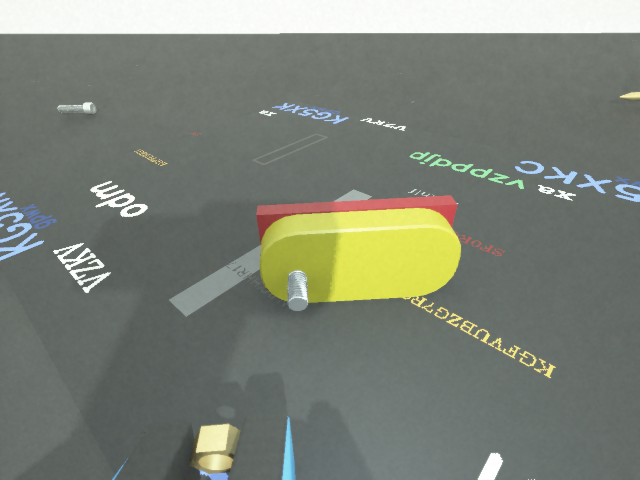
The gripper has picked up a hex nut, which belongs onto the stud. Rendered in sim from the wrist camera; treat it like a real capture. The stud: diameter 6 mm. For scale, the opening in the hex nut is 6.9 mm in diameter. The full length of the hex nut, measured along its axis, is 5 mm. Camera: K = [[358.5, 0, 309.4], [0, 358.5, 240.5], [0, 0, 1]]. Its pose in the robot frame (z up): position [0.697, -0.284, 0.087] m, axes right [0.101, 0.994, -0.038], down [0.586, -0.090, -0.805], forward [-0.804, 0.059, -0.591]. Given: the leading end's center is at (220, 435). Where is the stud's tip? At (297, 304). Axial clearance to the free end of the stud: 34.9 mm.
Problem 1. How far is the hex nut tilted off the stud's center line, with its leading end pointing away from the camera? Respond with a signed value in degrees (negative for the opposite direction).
0
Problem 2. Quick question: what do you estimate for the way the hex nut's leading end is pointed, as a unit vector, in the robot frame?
[-1.00, 0.06, 0.00]
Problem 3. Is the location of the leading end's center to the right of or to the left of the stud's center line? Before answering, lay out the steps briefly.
Leading end at (220, 435), stud at (297, 304)
Gap along the axis ≈ 34.9 mm
Pushed straight on, it lands at (240, 309)
Its miss has a component of 56.9 px to the left
Scale that way ≈ 3.54 px/mm
Offset = 56.9 / 3.54 = 16.1 mm
Answer: left
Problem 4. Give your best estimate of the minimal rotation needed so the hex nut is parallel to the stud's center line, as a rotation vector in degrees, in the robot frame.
[0, 0, 0]
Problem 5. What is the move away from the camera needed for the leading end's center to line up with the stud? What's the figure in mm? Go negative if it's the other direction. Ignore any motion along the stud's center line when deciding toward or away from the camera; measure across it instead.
-3.1
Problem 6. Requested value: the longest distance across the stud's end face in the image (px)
20 px
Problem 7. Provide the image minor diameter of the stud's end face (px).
14 px
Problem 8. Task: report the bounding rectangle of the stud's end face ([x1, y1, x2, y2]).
[287, 297, 307, 311]
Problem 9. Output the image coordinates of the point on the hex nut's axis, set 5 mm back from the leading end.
(216, 462)
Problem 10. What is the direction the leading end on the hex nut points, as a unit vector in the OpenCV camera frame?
[-0.04, -0.59, 0.81]
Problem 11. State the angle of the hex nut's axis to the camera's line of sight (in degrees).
65°
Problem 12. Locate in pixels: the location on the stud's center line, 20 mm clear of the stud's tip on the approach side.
(298, 365)
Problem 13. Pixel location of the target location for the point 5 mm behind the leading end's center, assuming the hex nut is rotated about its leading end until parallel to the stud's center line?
(216, 462)
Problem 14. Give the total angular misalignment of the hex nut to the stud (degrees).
0°
